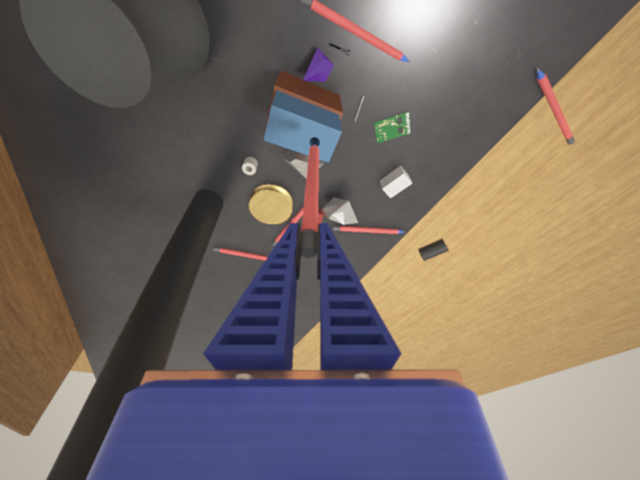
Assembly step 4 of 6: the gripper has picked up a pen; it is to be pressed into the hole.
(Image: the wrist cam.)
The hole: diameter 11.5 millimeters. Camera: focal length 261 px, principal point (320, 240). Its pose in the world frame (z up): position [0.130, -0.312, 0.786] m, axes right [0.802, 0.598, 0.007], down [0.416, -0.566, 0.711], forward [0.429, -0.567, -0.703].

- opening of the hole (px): (314, 142)
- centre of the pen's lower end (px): (314, 144)
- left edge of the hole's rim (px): (309, 142)
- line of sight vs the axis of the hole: 25 degrees
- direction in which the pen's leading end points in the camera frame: [0.01, -0.65, 0.76]
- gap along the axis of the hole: 39.7 mm
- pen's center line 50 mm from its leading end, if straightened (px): (313, 173)
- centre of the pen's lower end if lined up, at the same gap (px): (314, 161)
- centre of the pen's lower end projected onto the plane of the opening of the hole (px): (314, 126)
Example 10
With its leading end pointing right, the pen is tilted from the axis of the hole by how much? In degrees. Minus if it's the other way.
1
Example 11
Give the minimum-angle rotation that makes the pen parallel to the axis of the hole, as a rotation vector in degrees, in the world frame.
[3, 3, 0]
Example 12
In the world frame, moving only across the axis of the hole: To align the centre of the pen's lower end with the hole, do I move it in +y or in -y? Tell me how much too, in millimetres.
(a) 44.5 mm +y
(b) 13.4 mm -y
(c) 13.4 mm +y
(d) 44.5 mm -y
b
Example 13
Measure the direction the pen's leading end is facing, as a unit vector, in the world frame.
[0.06, -0.06, -1.00]
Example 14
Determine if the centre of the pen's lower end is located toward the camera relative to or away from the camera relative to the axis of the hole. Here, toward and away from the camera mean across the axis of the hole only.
toward
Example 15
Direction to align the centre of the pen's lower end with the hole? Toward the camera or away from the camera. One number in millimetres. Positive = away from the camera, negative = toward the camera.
16.5
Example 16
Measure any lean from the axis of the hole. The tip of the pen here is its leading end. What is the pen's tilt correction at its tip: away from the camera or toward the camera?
The tip needs 5° toward the camera.
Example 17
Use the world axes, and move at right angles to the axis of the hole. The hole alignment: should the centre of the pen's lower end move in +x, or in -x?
+x
